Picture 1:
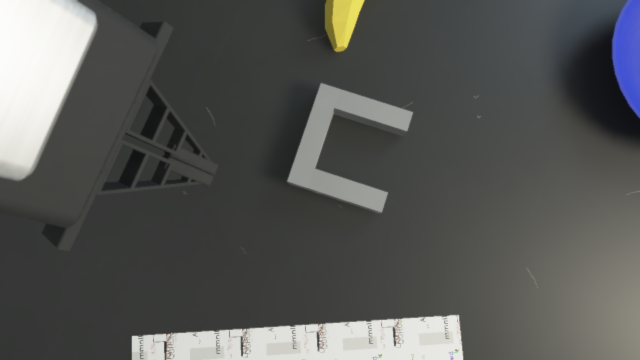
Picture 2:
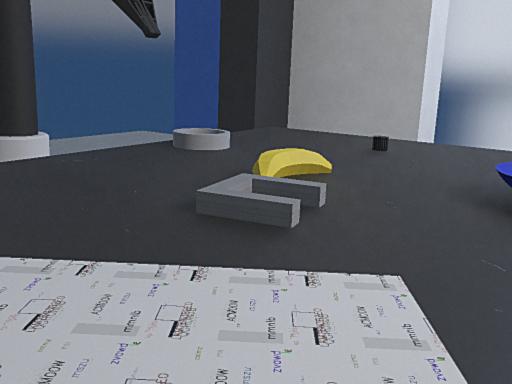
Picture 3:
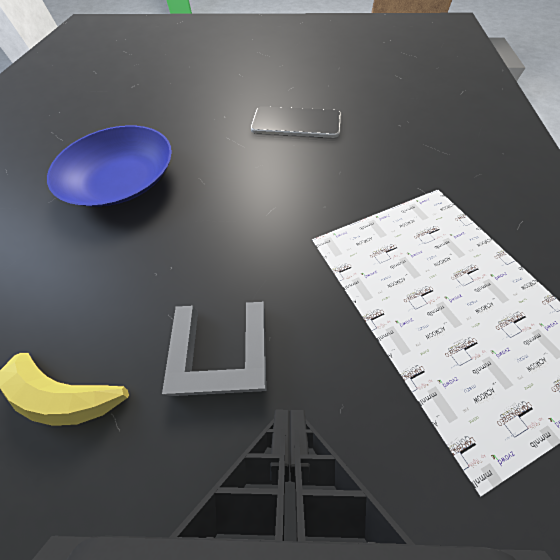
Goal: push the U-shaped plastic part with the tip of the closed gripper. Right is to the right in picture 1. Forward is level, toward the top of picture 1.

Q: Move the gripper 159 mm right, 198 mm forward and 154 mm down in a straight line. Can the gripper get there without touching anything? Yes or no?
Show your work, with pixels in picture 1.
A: Path of the gripper's tip: (211, 174) to (414, 2)
Height above the table: 147 mm to -7 mm
After 282 mm, a finger hits the table at (403, 12).
Answer: No
